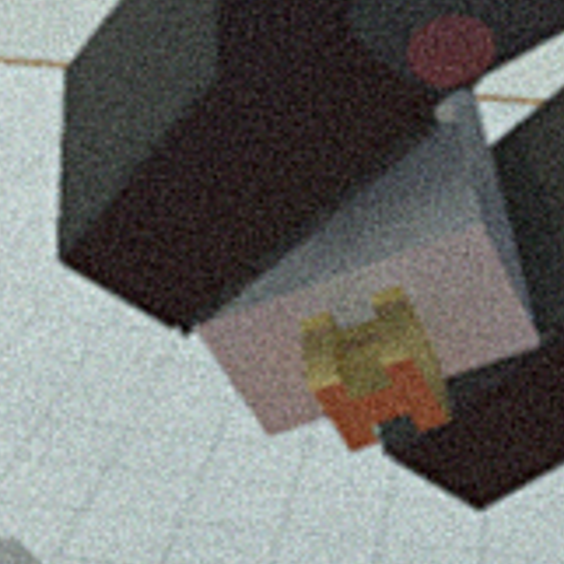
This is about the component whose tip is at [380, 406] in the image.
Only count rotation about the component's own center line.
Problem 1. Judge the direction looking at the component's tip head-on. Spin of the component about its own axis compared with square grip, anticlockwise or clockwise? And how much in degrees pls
23° clockwise
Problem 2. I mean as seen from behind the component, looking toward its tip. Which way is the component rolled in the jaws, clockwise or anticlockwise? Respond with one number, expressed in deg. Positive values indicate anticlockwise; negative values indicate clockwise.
+23
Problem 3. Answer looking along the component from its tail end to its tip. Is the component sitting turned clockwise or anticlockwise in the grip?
anticlockwise
